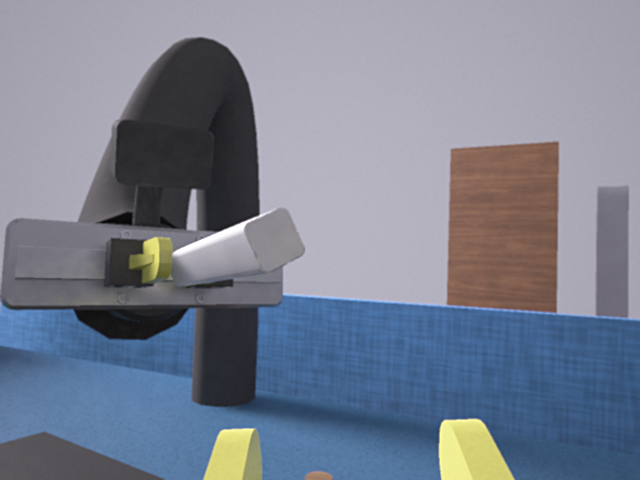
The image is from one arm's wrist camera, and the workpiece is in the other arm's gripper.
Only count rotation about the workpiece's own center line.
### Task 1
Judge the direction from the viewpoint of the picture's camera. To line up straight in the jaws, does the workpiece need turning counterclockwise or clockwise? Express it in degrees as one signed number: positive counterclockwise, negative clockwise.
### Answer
-27
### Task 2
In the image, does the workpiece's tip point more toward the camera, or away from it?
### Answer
toward
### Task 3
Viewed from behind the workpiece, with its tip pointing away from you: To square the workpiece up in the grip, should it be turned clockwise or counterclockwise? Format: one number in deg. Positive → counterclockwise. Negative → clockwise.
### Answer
+27
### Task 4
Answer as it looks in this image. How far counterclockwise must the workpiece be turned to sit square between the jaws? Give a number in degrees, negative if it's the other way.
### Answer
-27
